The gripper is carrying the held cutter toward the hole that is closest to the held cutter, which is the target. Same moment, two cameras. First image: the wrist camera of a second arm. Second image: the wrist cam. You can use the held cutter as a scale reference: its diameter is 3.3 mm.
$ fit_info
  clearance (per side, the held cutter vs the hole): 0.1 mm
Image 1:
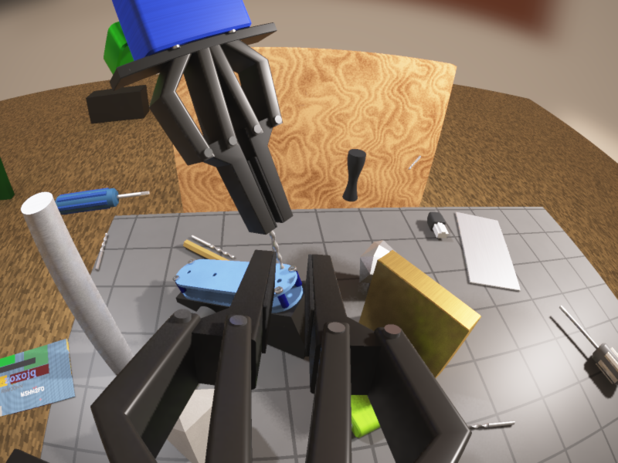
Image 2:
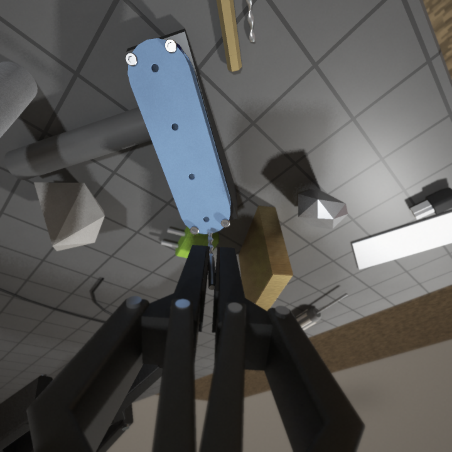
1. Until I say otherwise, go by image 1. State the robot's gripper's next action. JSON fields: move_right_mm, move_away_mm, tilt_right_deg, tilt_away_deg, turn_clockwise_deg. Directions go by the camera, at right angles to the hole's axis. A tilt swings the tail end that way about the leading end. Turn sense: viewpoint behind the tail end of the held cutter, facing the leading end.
{"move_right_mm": -4.9, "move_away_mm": 1.6, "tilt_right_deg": -5, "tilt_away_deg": -3, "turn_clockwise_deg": 0}
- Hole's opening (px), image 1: (278, 280)
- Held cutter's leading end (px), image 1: (282, 268)
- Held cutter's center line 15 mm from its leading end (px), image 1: (276, 248)
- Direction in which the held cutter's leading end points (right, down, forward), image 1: [0.21, 0.87, 0.45]
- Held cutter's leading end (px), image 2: (210, 231)
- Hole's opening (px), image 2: (206, 219)
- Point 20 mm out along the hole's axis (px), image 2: (202, 234)
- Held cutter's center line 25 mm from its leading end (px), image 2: (211, 254)
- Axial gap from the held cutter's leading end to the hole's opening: 8.7 mm
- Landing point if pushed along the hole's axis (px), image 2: (211, 225)
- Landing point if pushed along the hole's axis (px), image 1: (286, 278)
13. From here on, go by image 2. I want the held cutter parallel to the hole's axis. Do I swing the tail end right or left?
Left
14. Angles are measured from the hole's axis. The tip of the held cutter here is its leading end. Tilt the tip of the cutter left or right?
Right
